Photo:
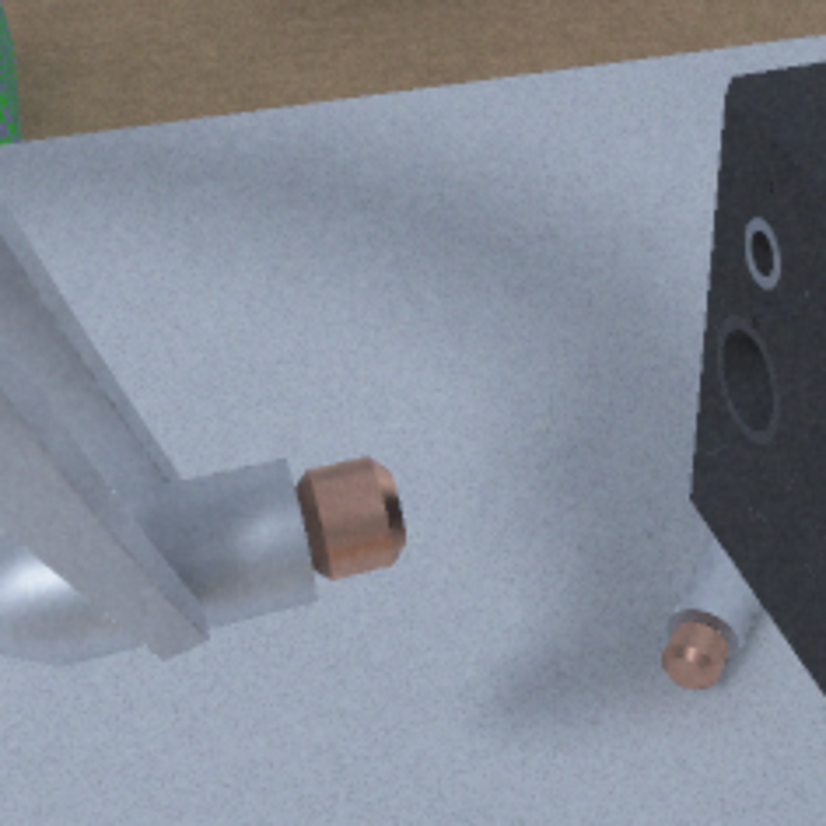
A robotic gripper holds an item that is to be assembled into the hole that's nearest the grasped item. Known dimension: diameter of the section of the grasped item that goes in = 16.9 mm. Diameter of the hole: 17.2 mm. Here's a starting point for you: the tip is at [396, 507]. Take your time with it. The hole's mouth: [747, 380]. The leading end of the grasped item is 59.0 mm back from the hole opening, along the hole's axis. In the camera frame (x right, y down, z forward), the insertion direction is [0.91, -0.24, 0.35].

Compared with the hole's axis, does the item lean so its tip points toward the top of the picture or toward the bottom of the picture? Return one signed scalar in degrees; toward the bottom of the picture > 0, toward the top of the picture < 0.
+2
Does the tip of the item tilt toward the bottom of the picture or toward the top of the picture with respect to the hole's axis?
Down
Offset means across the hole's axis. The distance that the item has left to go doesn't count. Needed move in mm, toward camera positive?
4.8 mm
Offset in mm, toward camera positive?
-4.8 mm
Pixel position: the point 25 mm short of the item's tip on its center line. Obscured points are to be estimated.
[223, 547]
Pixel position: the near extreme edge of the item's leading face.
[401, 506]
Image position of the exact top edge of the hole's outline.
[734, 329]
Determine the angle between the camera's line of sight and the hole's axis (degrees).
65
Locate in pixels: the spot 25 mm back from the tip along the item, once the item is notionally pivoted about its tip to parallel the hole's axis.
[225, 553]
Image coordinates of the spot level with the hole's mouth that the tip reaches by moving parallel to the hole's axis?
[743, 413]
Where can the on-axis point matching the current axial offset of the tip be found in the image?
[392, 471]
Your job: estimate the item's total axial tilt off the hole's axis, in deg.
3
